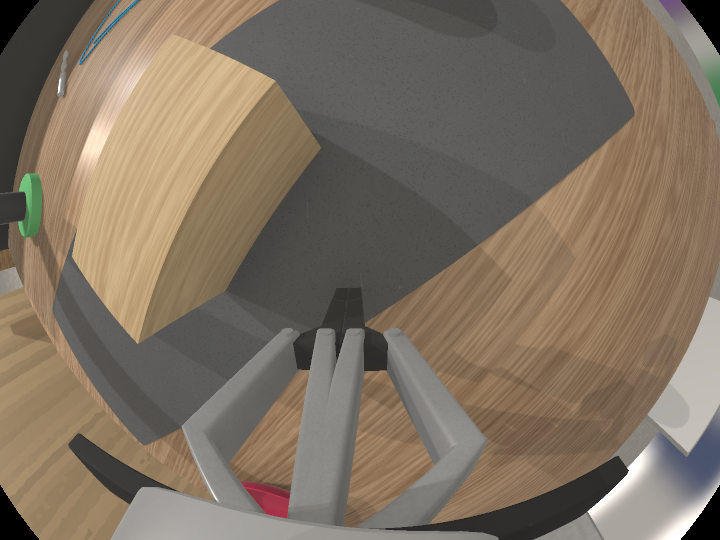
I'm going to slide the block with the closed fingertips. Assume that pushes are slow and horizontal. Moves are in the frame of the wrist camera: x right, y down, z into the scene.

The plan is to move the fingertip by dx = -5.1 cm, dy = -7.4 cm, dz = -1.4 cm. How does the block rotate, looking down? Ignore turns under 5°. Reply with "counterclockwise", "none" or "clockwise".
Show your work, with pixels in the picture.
The push goes from (349, 298) to (260, 169).
In the picture, it goes mostly up.
The center of mass is at (193, 190). Projected to the push's height, it's at (226, 194).
The push's line passes right of the center of mass.
Pushing up, right of the center of mass, turns it counterclockwise.
Answer: counterclockwise

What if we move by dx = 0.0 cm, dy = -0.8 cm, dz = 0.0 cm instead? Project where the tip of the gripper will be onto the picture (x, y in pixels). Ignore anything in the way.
(349, 283)
